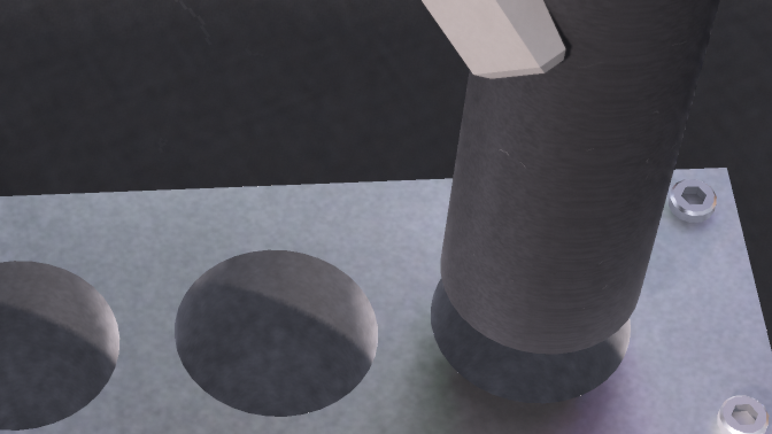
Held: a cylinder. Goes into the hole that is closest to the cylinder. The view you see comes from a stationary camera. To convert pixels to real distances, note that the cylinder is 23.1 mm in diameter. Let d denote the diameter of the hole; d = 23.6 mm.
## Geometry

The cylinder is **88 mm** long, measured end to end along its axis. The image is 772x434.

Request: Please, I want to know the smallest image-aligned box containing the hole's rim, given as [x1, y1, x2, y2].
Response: [430, 239, 630, 403]
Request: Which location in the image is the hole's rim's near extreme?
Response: [513, 400]
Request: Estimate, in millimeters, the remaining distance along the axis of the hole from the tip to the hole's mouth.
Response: 10 mm
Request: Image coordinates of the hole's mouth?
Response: [530, 319]
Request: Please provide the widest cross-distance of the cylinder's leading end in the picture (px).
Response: 202
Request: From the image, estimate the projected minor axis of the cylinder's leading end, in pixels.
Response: 160
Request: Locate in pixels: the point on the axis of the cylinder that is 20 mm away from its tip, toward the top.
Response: [564, 160]
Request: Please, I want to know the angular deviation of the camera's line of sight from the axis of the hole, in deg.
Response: 36
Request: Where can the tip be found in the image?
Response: [541, 270]
